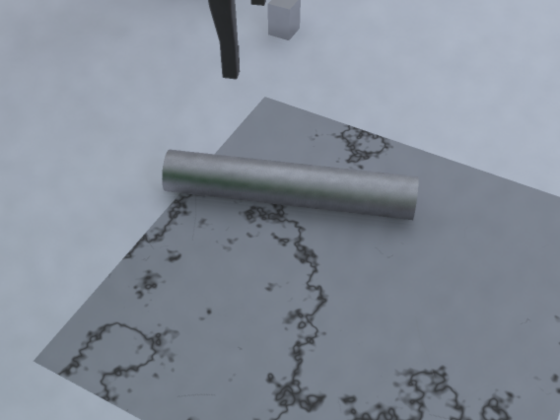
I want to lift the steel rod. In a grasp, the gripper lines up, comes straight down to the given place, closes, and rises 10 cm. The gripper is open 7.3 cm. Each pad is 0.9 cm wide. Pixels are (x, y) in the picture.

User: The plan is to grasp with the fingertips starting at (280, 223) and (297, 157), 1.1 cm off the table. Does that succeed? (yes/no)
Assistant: yes
